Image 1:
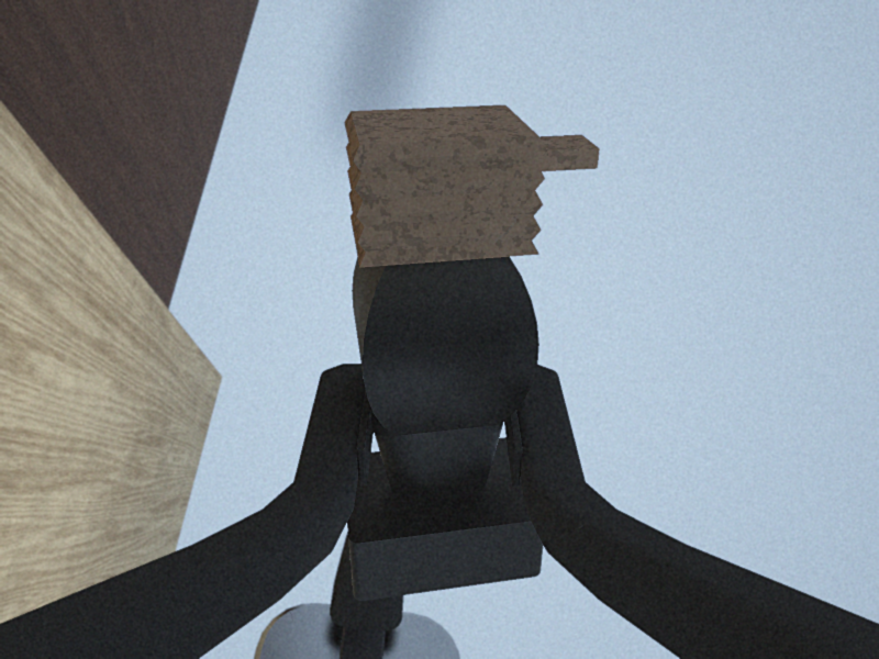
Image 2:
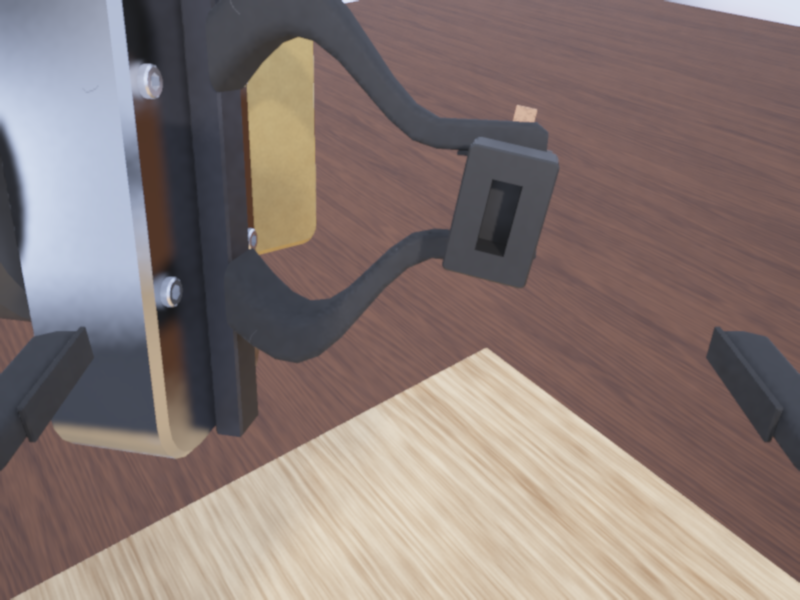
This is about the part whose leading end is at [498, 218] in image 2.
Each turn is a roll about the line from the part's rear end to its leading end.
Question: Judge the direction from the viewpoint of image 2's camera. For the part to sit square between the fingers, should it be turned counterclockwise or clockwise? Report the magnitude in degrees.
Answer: Counterclockwise, 10°
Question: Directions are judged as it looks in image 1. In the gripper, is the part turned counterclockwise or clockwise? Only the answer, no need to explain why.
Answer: Counterclockwise
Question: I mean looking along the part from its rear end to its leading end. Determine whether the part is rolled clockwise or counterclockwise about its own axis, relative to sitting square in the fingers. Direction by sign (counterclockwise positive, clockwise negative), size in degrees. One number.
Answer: +10
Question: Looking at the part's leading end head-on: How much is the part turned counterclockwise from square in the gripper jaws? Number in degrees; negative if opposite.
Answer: -10
